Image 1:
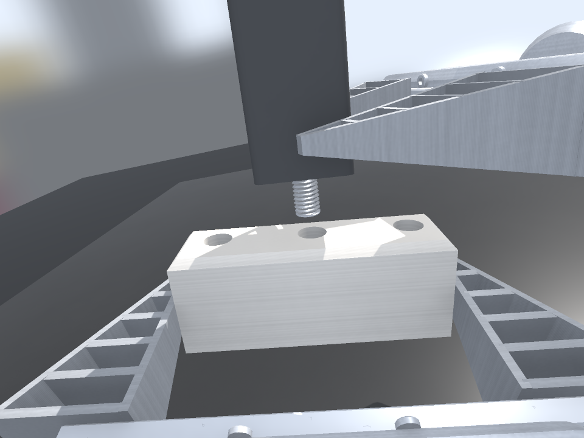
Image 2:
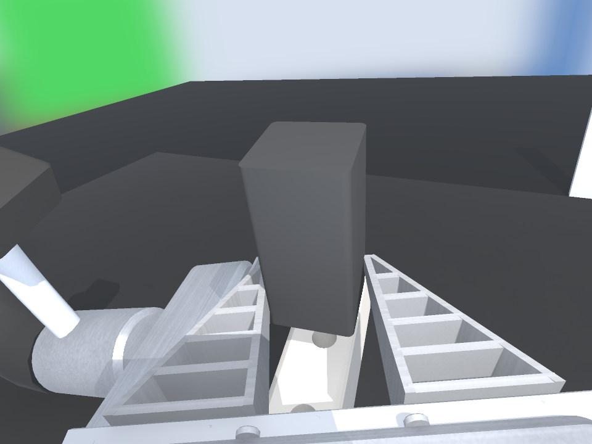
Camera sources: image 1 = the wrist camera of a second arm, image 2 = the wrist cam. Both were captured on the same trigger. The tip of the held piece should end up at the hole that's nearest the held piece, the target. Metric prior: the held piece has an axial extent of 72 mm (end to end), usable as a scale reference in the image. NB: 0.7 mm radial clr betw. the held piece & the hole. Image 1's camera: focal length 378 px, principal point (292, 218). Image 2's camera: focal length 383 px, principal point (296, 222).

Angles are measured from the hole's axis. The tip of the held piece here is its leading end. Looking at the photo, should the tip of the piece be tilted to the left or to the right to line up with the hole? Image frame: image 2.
To the right.
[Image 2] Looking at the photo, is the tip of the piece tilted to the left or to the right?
To the left.
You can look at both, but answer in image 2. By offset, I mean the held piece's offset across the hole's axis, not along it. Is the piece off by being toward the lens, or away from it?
Away from the lens, 0.9 mm.
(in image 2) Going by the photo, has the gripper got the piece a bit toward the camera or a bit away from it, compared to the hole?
A bit away from the camera, 0.9 mm.
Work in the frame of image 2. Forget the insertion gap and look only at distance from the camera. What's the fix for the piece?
Move it toward the camera.
